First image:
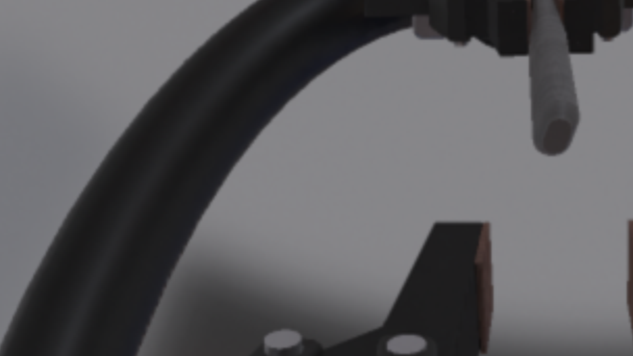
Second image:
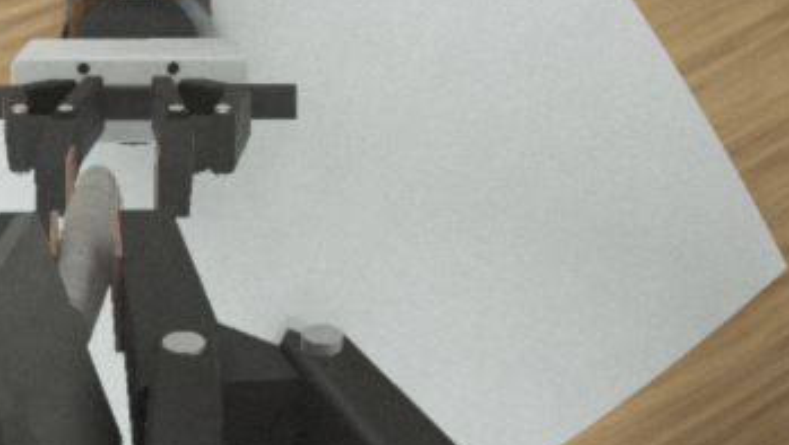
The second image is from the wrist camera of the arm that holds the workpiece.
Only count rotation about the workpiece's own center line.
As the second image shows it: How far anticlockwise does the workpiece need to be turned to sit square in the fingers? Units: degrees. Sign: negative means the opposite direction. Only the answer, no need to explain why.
-19
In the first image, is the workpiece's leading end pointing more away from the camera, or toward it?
toward
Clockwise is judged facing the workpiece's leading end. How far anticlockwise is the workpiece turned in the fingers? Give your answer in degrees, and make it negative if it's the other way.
-19
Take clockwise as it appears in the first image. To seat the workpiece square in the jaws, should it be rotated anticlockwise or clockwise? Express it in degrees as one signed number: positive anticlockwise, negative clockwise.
19
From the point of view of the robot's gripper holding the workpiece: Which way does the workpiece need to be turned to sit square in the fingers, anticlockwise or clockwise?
clockwise
